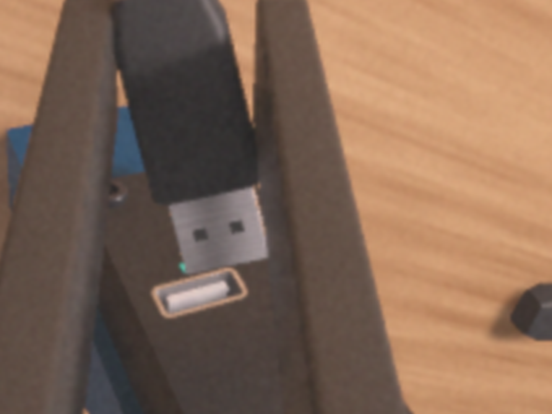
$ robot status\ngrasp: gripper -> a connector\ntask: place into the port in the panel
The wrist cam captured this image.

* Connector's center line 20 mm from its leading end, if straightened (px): [236, 148]
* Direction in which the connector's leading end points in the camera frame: [0.23, 0.95, 0.20]
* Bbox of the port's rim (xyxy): [154, 270, 244, 315]
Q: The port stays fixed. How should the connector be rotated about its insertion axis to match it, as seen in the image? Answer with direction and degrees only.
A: counterclockwise 22 degrees
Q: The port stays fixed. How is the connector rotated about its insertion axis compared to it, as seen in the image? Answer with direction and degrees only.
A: clockwise 22 degrees
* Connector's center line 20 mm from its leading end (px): [195, 131]
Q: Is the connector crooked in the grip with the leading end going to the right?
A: Yes
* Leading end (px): [227, 259]
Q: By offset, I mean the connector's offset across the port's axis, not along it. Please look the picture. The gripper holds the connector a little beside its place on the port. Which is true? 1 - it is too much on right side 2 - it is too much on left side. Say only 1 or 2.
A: 1
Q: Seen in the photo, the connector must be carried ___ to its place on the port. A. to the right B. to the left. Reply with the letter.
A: B
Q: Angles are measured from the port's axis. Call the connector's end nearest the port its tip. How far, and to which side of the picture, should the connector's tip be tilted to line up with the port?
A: 17° to the left
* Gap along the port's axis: 12.2 mm
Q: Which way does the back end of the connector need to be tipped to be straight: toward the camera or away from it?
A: The back end needs to be tipped toward the camera.
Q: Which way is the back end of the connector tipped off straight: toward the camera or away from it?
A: The back end is tipped away from the camera.
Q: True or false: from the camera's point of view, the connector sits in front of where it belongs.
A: True
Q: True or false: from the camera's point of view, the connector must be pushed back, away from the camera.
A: True
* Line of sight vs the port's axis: 45°
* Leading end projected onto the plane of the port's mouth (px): [222, 321]
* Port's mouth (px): [199, 292]
